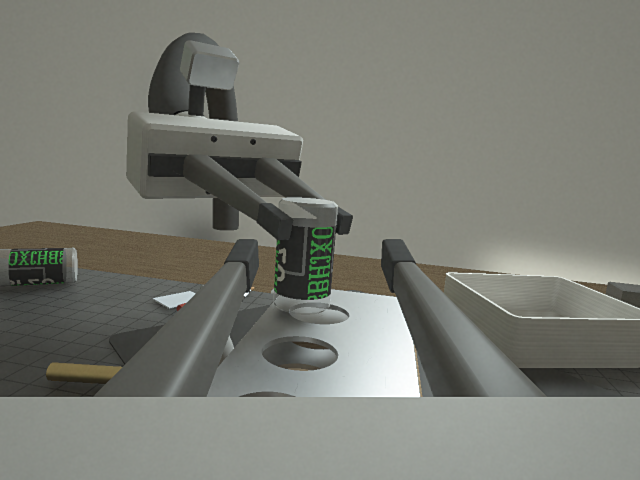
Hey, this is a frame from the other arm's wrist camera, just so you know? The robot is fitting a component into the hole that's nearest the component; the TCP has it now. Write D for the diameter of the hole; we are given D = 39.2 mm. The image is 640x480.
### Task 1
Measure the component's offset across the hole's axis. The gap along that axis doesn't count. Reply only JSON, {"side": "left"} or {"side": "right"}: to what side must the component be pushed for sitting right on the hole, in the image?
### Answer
{"side": "right"}
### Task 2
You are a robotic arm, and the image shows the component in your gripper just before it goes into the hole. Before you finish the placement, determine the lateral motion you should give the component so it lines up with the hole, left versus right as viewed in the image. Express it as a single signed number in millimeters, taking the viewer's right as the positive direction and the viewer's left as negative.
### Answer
+11.8 mm
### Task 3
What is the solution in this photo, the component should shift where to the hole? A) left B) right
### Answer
B
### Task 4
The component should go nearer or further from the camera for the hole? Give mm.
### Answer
Nearer, 3.6 mm.
